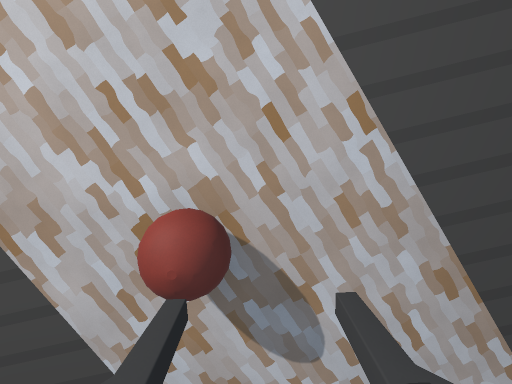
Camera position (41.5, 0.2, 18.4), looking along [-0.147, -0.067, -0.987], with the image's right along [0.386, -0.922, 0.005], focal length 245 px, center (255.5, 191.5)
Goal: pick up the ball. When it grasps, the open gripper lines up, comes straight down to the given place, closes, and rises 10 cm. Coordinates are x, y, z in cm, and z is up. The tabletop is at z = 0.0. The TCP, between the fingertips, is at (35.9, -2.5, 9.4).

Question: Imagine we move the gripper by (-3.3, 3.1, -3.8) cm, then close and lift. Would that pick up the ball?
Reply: No.
